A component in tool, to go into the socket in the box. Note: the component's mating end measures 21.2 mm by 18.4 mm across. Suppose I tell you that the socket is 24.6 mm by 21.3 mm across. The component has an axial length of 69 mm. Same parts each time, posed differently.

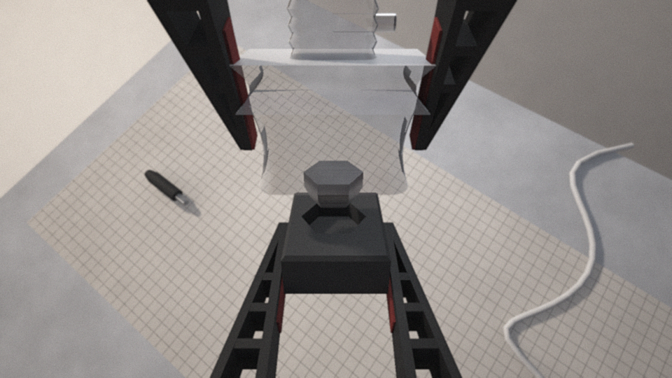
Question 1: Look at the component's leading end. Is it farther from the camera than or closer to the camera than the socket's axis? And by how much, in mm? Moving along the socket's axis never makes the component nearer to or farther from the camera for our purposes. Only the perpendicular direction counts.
0.0 mm

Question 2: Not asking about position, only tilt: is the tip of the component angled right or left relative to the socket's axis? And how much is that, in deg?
0 deg

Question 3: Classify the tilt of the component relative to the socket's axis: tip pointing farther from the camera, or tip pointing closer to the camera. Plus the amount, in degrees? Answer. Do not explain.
0 deg
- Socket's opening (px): (333, 216)

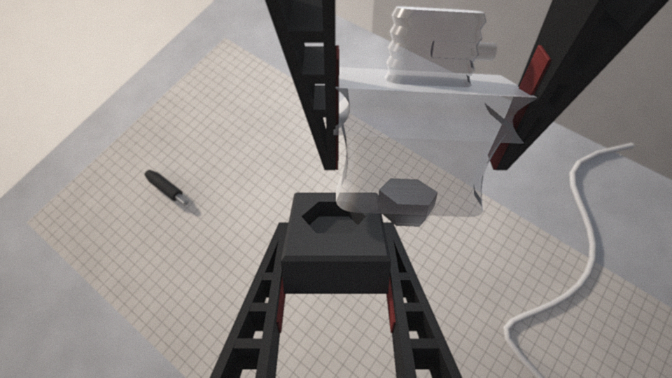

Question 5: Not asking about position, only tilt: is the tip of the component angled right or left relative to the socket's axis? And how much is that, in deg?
3 deg left
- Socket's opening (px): (333, 216)
